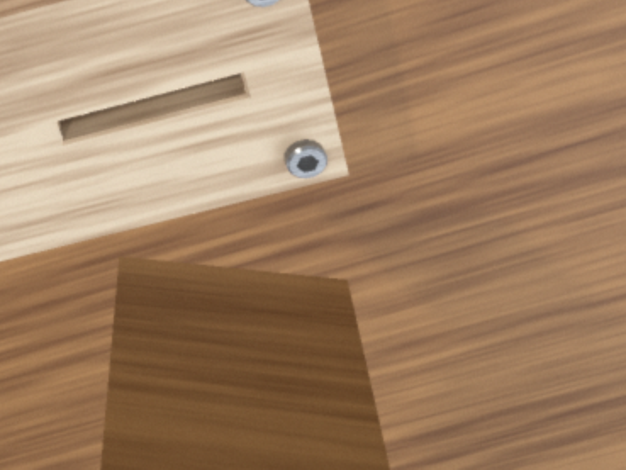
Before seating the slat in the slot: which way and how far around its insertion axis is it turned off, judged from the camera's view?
clockwise 16.3°

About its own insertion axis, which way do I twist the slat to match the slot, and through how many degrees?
Counterclockwise, through 16.3 degrees.

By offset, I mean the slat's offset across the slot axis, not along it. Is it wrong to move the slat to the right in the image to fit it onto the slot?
Yes

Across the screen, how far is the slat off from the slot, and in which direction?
3.9 mm to the right

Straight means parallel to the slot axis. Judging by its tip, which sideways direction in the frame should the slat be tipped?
Left

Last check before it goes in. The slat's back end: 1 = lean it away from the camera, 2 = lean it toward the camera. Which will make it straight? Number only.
1

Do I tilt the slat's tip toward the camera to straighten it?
Yes.

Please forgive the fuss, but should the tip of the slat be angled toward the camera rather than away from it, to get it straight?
Yes
